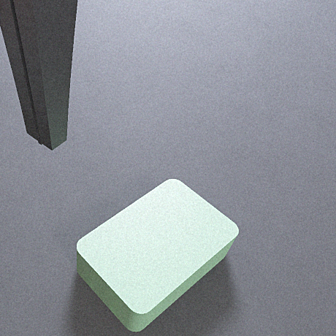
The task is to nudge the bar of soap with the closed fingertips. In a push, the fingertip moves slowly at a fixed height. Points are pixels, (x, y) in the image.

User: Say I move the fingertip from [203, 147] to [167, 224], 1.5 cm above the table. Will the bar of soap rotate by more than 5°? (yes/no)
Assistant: no
